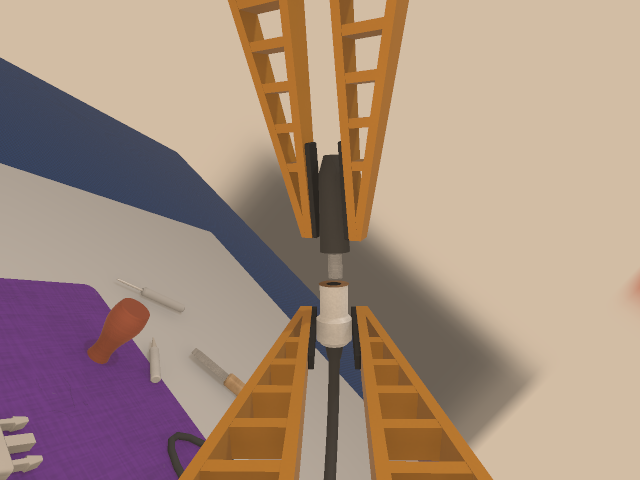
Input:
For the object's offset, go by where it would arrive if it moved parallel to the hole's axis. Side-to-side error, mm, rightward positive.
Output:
0.6 mm
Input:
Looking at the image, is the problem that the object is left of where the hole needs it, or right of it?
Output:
It's right of it.
